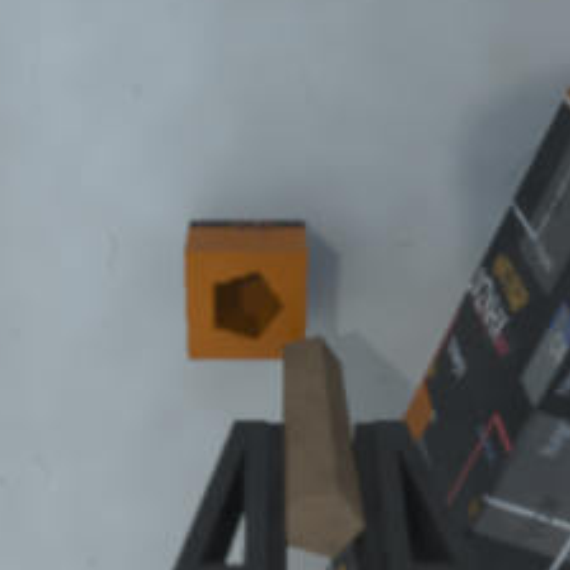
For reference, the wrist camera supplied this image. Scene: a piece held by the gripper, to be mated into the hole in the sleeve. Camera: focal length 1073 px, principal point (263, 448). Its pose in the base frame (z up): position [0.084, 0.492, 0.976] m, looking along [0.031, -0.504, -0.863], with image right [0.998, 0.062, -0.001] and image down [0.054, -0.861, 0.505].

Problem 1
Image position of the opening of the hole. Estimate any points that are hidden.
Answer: (246, 307)

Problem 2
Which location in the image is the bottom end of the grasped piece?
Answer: (308, 363)

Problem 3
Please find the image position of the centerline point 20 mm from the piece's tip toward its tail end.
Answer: (314, 436)

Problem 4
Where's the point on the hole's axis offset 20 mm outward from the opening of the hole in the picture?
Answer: (243, 377)

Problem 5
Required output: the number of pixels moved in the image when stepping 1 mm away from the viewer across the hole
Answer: 7.2

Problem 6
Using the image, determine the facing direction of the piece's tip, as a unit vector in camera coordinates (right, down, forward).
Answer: [0.00, -0.49, 0.87]

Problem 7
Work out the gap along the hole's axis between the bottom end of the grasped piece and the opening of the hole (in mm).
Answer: 2.4

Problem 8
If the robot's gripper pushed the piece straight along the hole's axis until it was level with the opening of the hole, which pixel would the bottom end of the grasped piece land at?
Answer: (308, 355)

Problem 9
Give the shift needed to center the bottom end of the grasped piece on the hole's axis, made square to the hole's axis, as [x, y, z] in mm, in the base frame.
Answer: [-8.5, 6.2, 0.0]

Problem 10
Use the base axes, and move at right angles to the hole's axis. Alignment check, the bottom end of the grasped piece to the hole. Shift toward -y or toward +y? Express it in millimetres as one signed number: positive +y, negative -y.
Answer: 6.2

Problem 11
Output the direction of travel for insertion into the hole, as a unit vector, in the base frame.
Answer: [0.00, 0.00, -1.00]

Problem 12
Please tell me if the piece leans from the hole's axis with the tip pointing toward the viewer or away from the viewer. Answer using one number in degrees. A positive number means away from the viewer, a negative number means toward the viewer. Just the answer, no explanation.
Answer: 1

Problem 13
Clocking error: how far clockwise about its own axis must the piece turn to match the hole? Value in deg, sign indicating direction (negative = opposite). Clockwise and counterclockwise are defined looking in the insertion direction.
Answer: -1

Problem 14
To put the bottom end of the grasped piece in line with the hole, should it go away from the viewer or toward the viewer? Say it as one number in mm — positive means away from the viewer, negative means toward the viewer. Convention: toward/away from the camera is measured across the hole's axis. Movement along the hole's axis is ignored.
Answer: -7.0

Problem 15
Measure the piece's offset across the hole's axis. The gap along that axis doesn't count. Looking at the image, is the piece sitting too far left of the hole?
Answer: No

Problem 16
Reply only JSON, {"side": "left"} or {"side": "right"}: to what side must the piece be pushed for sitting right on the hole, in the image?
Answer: {"side": "left"}
